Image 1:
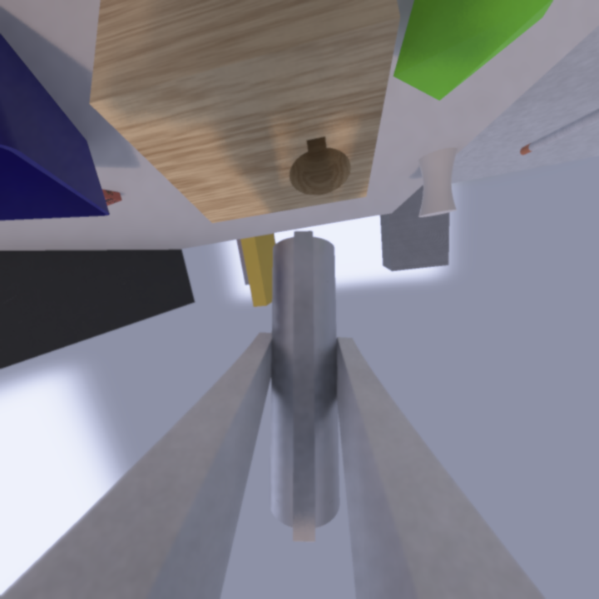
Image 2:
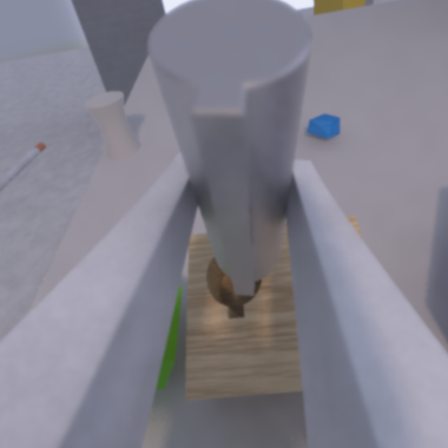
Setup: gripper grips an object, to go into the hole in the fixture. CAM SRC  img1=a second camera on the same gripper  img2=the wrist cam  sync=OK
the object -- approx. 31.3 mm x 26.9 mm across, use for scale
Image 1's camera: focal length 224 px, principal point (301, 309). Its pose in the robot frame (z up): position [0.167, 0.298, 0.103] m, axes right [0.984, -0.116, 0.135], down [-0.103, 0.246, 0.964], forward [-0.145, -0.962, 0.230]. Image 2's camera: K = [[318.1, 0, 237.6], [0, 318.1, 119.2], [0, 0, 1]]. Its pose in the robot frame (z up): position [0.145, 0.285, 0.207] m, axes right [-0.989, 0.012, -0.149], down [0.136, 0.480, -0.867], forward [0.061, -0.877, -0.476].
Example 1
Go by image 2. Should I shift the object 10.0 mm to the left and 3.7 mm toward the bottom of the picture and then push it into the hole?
Not yet. Tilt the object's rear end 5° to the left and 3° toward the bottom of the picture, pivoting on its tip. Turn it 8° anticlockwise, as seen from its rear end. Then make that move, and guide it straight in.
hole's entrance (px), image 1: (319, 174)
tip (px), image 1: (303, 248)
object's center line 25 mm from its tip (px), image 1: (304, 305)
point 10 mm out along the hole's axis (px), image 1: (321, 194)
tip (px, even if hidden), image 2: (247, 246)
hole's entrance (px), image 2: (234, 274)
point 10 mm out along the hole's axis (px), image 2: (230, 269)
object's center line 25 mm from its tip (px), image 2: (245, 221)
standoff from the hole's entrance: 32.3 mm
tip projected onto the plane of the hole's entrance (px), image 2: (254, 265)
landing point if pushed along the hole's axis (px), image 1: (298, 183)
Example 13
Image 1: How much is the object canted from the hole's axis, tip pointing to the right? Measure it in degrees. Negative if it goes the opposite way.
5
